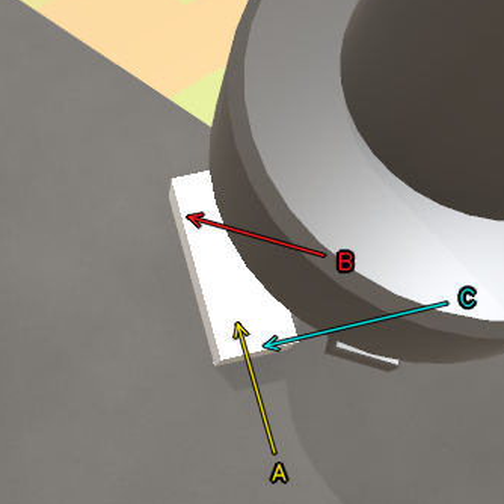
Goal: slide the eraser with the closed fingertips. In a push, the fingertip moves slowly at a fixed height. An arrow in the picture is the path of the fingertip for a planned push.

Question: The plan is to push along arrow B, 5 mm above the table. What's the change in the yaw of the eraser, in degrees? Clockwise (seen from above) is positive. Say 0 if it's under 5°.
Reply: -38

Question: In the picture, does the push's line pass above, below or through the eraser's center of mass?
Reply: Above it

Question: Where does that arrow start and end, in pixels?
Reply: From (323, 255) to (188, 216)
